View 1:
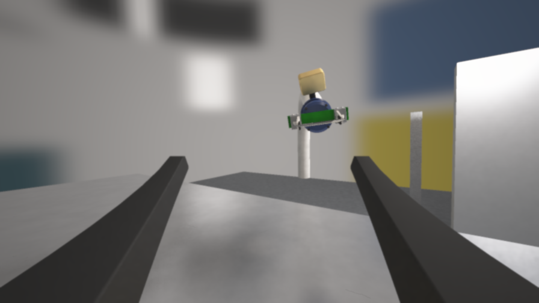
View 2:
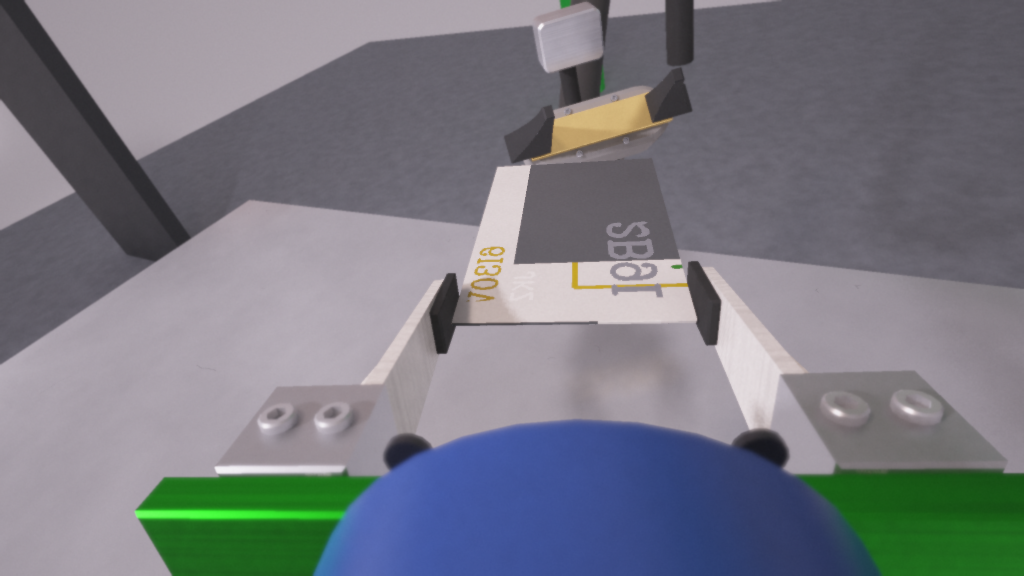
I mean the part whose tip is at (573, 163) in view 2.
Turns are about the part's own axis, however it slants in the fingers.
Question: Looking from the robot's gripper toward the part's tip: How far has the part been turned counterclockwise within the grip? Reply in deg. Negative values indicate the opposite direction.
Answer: 0

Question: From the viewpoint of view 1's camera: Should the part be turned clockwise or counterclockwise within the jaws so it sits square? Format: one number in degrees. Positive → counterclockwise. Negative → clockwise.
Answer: 0
